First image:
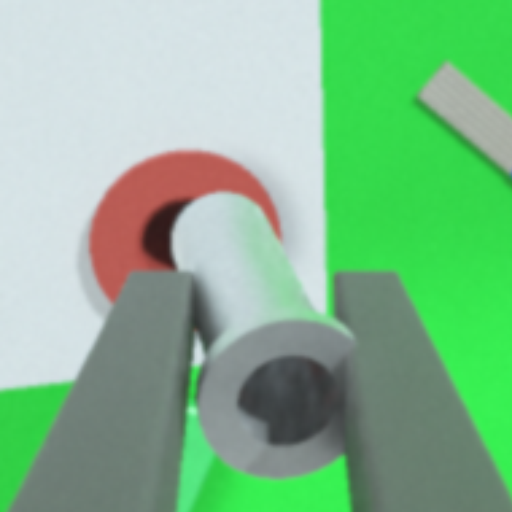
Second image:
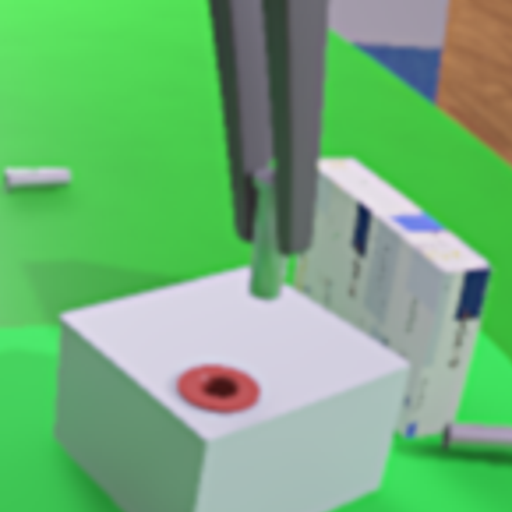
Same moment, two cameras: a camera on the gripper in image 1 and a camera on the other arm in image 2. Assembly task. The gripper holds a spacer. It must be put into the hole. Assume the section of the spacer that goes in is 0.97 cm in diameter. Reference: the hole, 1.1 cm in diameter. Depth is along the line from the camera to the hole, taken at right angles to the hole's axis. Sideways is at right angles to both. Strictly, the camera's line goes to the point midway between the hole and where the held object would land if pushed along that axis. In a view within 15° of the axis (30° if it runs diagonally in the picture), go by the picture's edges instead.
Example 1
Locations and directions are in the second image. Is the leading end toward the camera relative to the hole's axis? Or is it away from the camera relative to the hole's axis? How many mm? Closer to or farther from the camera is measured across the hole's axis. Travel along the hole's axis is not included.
6.9 mm away
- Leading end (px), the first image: (221, 239)
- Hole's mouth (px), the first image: (187, 245)
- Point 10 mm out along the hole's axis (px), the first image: (197, 277)
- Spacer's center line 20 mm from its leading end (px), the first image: (257, 327)
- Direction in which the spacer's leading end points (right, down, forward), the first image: [-0.18, -0.36, 0.91]
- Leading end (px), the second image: (264, 292)
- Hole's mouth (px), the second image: (219, 385)
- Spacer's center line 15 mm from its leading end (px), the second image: (271, 241)
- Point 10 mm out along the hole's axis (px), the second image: (223, 354)
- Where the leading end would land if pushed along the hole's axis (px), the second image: (251, 377)
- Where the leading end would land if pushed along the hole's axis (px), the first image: (188, 159)
